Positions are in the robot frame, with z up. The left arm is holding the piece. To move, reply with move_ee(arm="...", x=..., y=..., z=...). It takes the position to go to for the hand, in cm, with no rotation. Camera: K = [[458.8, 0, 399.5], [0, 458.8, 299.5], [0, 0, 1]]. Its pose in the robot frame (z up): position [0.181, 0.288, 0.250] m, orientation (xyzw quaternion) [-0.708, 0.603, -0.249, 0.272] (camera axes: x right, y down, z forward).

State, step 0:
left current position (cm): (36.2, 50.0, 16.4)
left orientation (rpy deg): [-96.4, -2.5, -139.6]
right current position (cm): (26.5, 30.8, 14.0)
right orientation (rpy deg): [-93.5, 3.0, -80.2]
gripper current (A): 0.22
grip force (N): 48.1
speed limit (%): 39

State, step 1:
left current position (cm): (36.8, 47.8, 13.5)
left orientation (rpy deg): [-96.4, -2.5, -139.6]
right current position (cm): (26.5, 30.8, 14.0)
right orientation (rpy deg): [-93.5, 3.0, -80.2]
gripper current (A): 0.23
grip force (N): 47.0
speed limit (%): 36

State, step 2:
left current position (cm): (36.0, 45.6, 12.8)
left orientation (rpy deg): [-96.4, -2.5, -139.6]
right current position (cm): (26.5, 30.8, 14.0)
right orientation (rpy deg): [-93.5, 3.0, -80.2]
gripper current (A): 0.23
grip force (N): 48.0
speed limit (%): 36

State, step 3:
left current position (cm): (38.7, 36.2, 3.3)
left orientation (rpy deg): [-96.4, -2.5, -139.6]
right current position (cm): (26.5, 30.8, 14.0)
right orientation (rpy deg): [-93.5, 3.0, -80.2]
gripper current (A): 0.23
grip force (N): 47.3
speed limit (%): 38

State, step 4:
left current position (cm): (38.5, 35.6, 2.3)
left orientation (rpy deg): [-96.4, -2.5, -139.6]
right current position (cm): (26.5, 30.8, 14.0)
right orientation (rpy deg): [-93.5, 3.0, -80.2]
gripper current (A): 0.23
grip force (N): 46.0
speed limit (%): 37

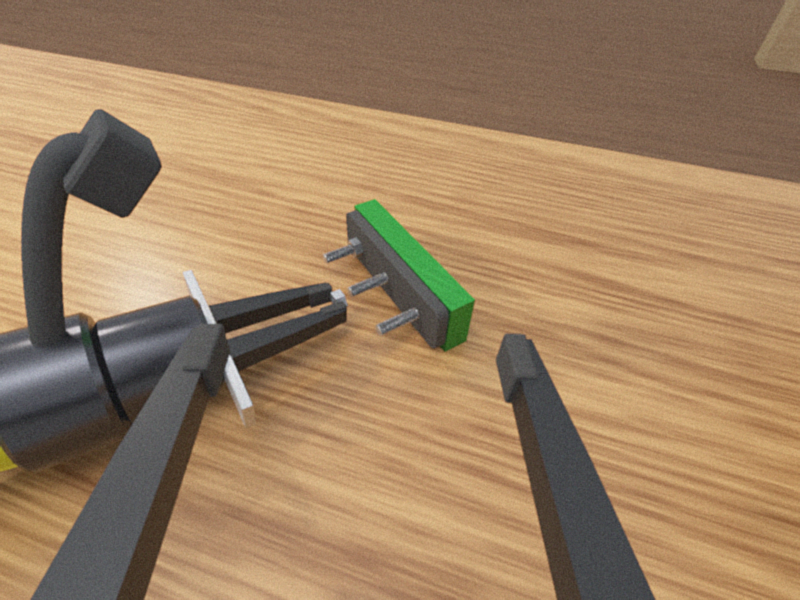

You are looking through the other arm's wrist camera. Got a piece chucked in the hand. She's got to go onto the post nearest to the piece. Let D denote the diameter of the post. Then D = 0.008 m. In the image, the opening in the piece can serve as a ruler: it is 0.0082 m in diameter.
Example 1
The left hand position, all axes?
(38.5, 35.6, 2.3)

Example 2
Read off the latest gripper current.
0.23 A
